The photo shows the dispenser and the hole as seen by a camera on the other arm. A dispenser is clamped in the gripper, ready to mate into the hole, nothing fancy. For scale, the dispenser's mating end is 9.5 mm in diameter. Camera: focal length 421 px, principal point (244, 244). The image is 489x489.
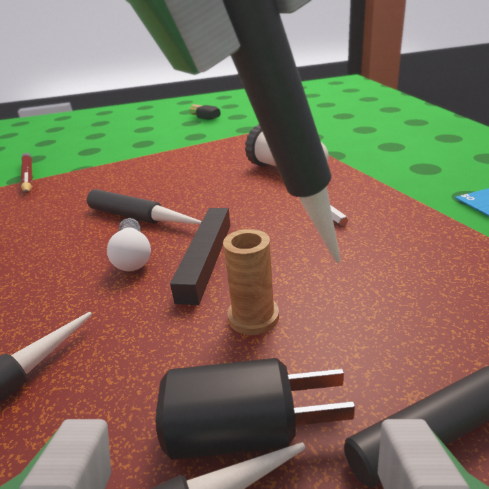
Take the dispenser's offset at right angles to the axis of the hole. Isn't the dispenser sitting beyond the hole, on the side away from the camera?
No
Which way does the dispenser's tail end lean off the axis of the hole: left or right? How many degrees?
left, 17°
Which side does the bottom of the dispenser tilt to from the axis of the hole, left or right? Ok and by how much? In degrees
right, 17°
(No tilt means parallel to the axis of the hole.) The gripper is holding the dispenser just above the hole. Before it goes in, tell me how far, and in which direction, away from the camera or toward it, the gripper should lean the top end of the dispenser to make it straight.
12 degrees, away from the camera
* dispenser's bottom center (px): (337, 260)
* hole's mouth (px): (246, 240)
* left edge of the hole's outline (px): (231, 241)
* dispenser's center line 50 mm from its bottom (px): (293, 139)
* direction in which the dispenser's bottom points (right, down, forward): [0.38, 0.68, 0.63]
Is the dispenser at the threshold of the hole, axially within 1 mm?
yes
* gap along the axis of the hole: 0.5 mm
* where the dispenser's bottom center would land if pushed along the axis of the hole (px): (337, 261)
